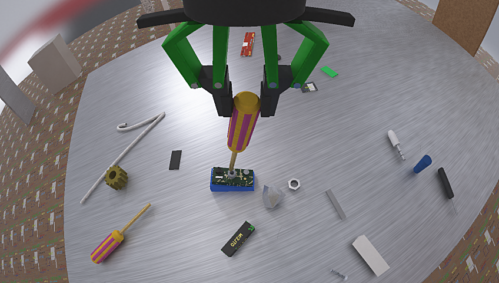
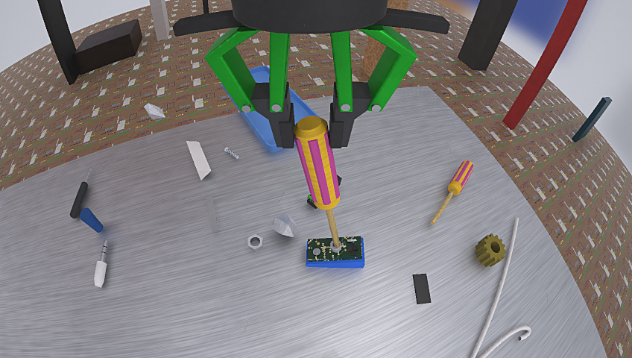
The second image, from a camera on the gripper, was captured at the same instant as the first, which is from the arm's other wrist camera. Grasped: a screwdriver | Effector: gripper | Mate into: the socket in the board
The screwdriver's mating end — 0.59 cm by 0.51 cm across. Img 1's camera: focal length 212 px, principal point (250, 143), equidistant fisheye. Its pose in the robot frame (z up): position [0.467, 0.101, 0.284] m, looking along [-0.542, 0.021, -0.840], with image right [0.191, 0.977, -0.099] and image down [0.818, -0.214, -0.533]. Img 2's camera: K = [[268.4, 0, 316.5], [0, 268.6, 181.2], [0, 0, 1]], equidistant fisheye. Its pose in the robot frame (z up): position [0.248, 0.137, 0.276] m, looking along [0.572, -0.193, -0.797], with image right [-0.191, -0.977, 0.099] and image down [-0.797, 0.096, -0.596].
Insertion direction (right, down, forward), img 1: [-0.14, 0.53, 0.84]
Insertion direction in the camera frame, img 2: [0.14, 0.59, 0.79]
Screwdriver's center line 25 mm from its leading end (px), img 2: (334, 232)
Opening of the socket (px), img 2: (335, 244)
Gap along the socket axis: 3.2 mm
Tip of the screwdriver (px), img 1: (230, 169)
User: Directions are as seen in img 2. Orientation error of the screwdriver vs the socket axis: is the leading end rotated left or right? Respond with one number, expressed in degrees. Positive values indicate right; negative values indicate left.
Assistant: 1
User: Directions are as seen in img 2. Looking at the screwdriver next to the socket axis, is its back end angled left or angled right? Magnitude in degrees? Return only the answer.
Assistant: Left, 1°
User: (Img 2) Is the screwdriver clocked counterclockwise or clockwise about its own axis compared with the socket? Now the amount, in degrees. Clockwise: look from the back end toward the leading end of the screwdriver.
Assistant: Unclear from this view: somewhere between 14° clockwise and 30° counterclockwise. A closer look or another angle would help.
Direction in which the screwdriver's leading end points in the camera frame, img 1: [-0.17, 0.45, 0.88]
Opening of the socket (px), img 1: (232, 172)
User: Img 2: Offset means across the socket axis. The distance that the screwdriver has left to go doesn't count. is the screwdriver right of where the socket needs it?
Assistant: yes
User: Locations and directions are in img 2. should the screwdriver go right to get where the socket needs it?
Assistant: no
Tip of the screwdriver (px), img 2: (337, 245)
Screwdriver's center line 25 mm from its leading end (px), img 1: (232, 162)
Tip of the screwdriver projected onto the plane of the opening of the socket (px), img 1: (230, 170)
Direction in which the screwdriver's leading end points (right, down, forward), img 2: [0.17, 0.66, 0.73]
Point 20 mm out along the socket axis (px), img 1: (232, 166)
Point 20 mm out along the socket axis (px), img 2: (333, 235)
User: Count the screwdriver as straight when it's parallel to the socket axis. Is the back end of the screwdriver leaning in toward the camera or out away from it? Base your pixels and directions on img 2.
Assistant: away
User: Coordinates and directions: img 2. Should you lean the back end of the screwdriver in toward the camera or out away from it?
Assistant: toward
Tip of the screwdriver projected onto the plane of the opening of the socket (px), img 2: (337, 247)
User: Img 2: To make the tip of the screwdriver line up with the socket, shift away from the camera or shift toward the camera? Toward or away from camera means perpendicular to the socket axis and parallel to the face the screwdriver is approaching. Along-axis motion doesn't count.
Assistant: Away
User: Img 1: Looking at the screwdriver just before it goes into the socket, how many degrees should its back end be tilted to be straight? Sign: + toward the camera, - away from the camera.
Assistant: -5°
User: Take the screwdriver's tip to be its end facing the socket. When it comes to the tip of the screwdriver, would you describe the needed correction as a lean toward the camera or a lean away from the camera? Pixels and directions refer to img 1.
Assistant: Toward
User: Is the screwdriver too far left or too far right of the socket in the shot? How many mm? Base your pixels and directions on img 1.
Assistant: Left, 2.2 mm
